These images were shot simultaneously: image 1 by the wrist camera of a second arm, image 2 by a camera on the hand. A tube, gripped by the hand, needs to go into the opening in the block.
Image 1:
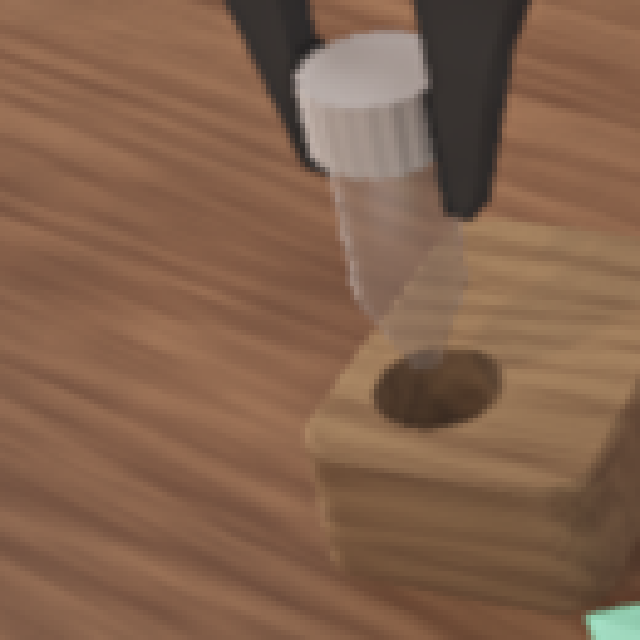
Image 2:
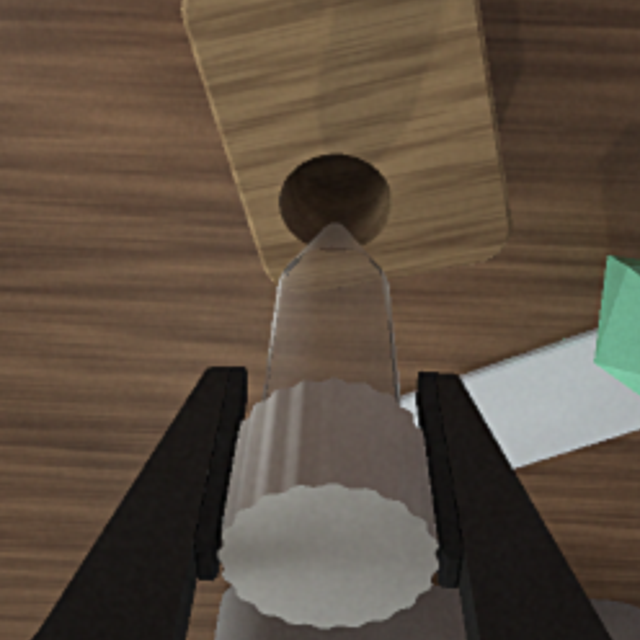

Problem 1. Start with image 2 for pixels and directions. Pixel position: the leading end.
[334, 233]

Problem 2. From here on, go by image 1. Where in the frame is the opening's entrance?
[438, 386]

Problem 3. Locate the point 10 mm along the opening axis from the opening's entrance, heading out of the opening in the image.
[429, 334]

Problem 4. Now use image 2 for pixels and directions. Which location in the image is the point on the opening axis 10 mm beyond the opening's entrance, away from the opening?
[335, 238]

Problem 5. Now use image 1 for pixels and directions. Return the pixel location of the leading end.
[425, 361]

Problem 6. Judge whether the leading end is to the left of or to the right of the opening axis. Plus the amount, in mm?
left, 1.3 mm

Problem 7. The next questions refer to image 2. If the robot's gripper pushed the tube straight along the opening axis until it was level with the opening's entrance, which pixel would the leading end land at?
[335, 213]

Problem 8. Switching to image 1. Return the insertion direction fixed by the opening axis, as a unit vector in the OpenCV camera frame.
[0.06, 0.81, 0.58]

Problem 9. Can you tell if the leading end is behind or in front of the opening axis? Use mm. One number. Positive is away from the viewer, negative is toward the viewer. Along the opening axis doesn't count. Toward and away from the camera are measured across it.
-1.2

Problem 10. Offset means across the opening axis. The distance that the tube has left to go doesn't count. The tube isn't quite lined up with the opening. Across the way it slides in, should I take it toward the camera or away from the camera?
away

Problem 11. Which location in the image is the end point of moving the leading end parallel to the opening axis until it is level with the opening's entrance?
[431, 393]

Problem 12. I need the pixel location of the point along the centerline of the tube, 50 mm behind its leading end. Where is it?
[372, 71]

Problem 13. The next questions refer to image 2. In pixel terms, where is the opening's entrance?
[335, 204]

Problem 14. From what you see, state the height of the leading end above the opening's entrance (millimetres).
6.1 mm

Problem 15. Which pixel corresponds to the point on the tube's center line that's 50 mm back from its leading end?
[328, 555]
